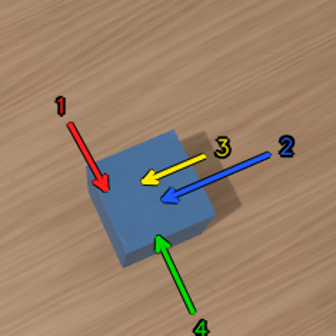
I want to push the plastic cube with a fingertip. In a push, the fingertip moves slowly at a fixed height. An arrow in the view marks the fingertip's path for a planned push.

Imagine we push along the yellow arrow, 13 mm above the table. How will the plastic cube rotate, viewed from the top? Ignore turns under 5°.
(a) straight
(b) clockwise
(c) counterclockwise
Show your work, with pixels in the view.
The push goes from (204, 156) to (144, 181).
In the view, it goes mostly left.
The center of mass is at (147, 202). Projected to the push's height, it's at (145, 206).
The push's line passes above the center of mass.
Pushing left, above the center of mass, turns it counterclockwise.
Answer: c
